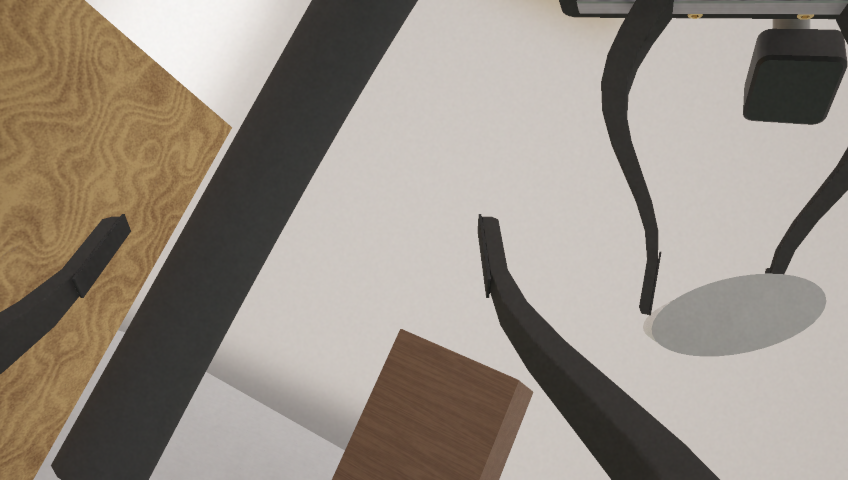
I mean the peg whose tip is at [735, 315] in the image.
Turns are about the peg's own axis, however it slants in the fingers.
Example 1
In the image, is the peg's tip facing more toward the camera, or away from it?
toward
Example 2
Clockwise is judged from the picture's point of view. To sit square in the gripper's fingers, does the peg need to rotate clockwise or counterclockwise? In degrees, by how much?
clockwise, 26°
